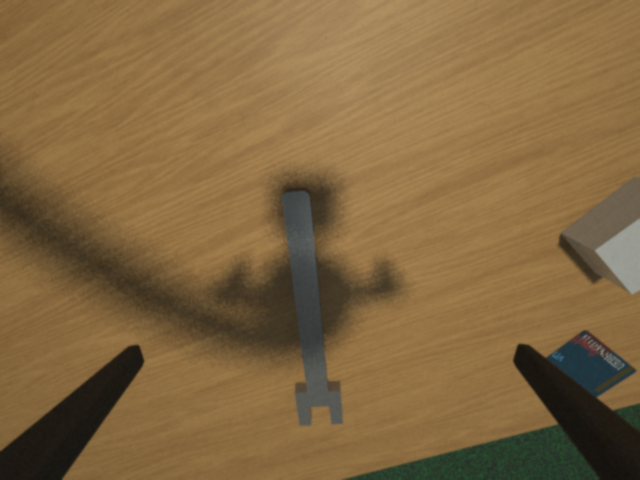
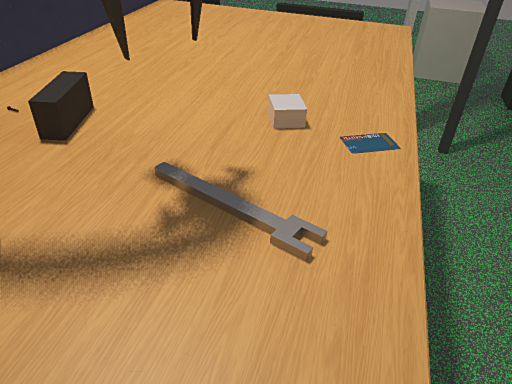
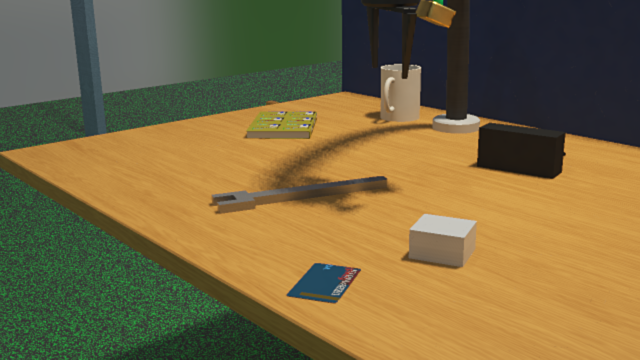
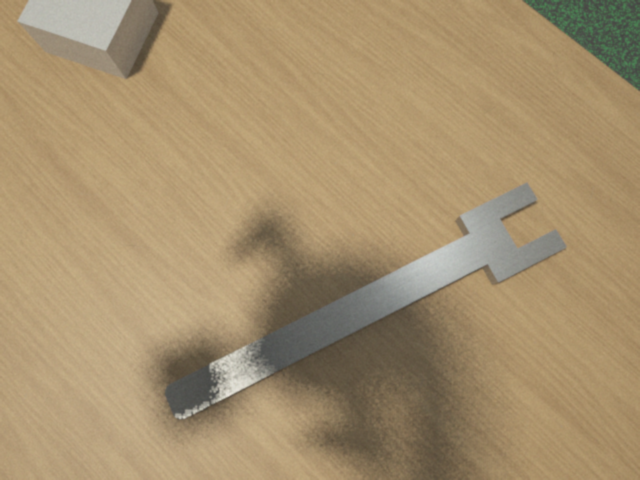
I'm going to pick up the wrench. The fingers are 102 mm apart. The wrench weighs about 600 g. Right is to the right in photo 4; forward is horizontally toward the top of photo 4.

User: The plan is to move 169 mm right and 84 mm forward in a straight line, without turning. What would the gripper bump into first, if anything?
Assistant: Nothing
